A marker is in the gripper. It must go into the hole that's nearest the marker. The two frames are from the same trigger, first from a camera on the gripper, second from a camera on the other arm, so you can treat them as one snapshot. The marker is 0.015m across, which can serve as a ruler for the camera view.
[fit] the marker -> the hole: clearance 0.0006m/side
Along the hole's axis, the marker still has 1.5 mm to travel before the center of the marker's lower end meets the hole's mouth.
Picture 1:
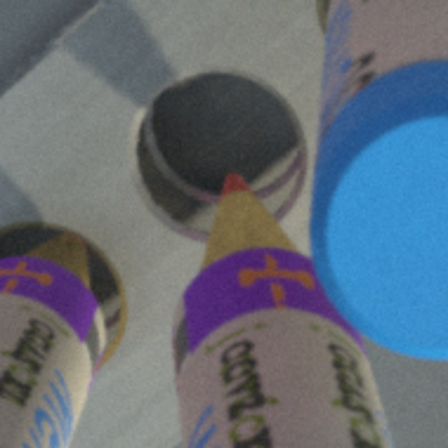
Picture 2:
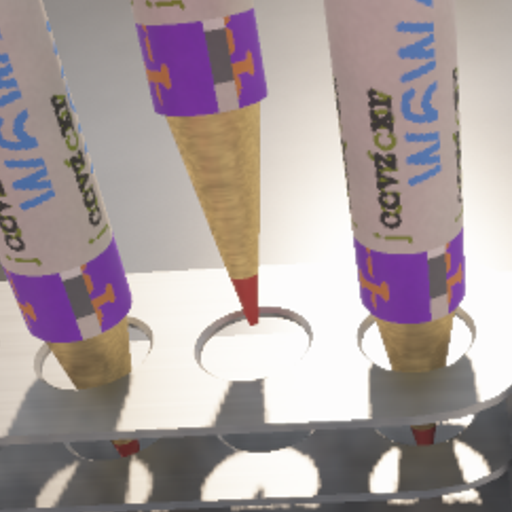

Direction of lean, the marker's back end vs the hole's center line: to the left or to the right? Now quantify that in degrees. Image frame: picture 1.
right, 9 degrees
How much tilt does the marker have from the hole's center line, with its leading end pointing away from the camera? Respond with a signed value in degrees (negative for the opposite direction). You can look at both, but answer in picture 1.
-4
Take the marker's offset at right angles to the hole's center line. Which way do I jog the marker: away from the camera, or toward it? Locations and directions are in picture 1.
toward
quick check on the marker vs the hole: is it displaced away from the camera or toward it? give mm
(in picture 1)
away from the camera, 1.3 mm
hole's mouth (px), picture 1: [217, 157]
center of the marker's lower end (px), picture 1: [233, 180]
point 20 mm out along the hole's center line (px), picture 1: [201, 214]
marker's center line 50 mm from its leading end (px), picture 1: [284, 435]
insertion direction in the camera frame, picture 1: [0.00, -0.44, 0.90]
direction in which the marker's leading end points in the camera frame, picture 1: [-0.13, -0.54, 0.83]
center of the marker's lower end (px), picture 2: [253, 323]
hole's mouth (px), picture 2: [253, 341]
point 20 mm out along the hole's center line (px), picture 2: [228, 224]
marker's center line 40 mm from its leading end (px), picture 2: [201, 47]
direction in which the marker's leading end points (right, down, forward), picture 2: [0.10, 0.89, 0.44]
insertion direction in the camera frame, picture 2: [0.08, 0.80, 0.60]
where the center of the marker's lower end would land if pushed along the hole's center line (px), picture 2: [255, 331]
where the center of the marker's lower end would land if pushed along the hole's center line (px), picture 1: [234, 176]
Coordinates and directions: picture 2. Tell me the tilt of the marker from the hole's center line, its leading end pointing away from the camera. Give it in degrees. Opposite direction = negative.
-10
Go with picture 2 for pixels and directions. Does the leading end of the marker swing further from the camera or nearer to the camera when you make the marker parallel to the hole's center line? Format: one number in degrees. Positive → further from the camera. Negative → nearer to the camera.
+10
